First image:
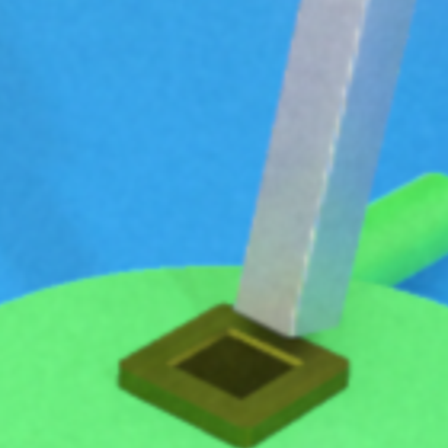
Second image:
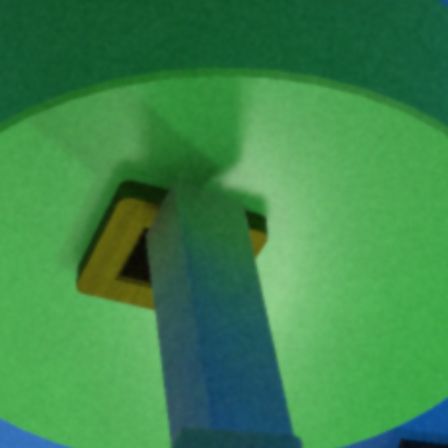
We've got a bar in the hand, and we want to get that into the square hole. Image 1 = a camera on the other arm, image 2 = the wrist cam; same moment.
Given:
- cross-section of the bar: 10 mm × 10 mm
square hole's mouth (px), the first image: [234, 362]
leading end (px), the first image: [286, 316]
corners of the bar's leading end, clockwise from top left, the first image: [231, 307], [282, 297], [341, 326], [290, 337]
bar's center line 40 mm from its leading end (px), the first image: [356, 8]
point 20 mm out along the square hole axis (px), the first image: [243, 219]
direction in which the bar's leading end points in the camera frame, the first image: [-0.17, 0.91, 0.37]
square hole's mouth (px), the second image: [169, 264]
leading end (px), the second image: [194, 220]
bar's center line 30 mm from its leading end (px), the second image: [220, 374]
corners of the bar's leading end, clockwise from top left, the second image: [175, 178], [245, 202], [212, 259], [144, 238]
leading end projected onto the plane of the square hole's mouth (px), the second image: [194, 212]
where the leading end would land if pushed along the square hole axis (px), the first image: [285, 326]
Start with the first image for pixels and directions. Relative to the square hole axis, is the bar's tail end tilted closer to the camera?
no
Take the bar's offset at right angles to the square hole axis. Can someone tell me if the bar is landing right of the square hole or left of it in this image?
It's landing right of it.
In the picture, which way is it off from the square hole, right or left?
right
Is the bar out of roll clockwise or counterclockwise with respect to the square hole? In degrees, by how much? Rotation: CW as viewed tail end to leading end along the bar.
clockwise, 3.7 degrees
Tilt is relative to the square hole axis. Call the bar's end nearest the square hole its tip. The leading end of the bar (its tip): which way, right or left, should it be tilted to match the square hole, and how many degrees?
Right, 8.0°
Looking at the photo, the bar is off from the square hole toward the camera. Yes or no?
No
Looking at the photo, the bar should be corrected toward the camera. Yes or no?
Yes
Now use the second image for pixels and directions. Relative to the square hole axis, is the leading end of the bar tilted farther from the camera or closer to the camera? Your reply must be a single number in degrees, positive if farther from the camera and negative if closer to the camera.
13.0
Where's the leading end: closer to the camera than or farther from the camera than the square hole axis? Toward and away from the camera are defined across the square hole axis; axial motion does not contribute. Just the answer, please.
closer
